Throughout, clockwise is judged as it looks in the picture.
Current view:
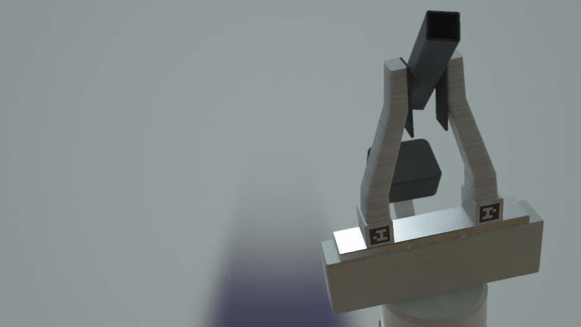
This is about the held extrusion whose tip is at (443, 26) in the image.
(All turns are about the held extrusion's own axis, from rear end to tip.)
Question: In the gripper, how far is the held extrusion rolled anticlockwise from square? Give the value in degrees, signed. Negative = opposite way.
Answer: -16

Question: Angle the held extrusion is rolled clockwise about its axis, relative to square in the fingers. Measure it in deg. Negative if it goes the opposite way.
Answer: 16
